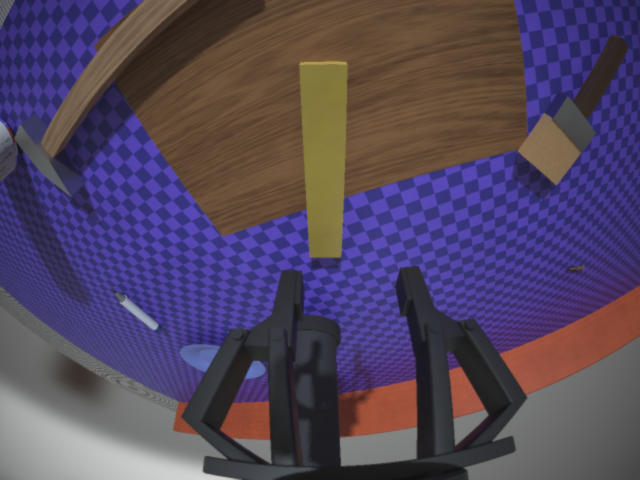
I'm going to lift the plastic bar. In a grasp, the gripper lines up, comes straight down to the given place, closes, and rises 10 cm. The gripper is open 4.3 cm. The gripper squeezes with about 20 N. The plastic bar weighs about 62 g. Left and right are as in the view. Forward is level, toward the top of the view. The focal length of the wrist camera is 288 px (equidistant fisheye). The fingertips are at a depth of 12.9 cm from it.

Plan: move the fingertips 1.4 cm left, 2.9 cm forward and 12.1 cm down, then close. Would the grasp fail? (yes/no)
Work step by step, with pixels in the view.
Open fingertips: (291, 122) and (350, 120)
Their height above the table: 0.3 cm
Way in: clear.
The fingers overlap it by 0.9 cm from their tips.
Width at the pads: 3.0 cm
Once gripped, the pads press on it head-on.
Weight: about 62 g
Center of mass: (324, 175), 4.5 cm horizontally from the middle of where it's gripped
The pads can hold that.
Answer: no

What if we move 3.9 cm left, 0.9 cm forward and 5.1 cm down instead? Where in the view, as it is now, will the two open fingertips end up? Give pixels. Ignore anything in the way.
(240, 199) and (314, 195)

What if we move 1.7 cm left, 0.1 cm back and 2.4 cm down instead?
(273, 245) and (356, 242)

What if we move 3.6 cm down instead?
(306, 228) and (384, 226)

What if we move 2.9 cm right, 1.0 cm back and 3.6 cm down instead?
(357, 241) and (429, 239)
